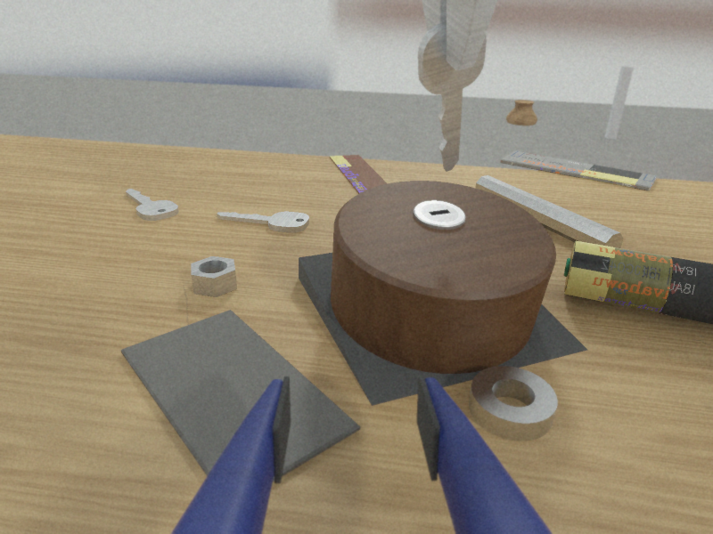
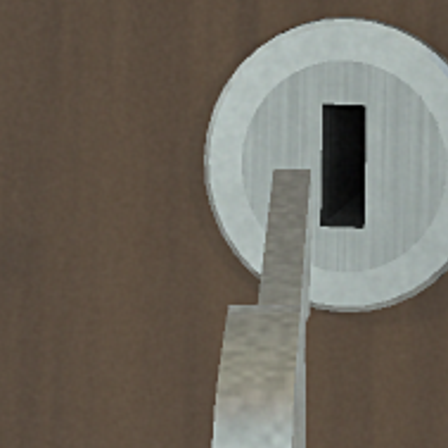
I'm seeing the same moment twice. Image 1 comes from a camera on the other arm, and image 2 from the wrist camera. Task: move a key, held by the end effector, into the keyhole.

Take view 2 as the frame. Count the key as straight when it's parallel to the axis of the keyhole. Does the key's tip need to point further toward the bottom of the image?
Yes

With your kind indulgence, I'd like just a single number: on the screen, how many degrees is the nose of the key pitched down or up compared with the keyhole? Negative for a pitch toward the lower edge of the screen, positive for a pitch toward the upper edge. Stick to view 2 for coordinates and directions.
+13°

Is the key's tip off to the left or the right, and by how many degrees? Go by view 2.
The left, 9°

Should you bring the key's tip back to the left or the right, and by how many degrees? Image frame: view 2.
The right, 9°
